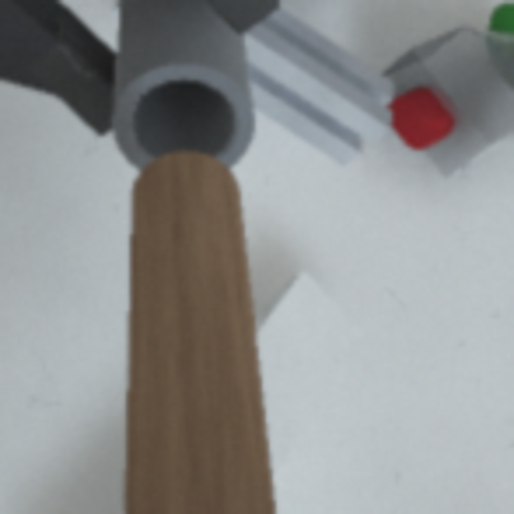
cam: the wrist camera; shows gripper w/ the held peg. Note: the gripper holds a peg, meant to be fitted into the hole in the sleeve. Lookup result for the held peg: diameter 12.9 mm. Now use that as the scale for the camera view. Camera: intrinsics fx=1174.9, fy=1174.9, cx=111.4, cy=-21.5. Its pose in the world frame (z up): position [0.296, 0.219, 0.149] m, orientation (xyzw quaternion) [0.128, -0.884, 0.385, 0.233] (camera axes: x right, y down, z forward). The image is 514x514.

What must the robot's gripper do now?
It's lined up and straight, so slide it straight in.
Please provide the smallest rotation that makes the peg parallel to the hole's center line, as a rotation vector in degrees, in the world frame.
[0, 0, 0]
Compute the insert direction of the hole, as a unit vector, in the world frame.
[-0.13, -0.96, -0.23]
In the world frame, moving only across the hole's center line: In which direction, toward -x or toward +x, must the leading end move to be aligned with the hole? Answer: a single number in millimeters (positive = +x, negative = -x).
0.0
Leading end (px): (185, 196)
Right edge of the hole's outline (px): (235, 123)
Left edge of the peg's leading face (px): (131, 198)
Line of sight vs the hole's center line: 33.9 degrees
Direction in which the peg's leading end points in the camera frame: [0.03, -0.45, 0.89]
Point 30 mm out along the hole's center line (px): (188, 284)
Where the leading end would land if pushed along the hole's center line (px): (183, 125)
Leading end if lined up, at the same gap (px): (185, 196)
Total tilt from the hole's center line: 0.4 degrees
